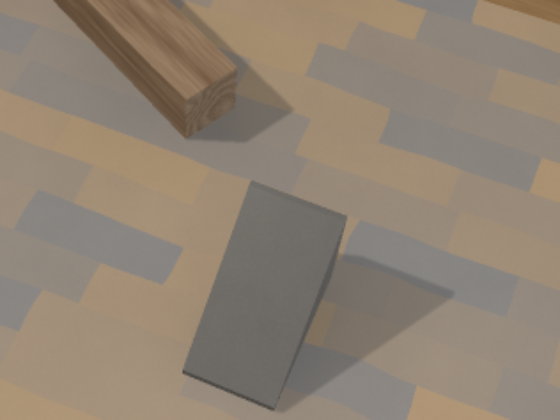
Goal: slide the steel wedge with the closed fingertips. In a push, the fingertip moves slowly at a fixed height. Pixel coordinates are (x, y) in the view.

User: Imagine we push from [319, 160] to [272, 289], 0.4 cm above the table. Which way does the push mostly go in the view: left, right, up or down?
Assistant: down

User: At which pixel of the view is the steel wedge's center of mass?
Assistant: [270, 286]

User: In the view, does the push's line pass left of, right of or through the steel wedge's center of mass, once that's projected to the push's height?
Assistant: Through it

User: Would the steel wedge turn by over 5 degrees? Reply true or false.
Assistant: false
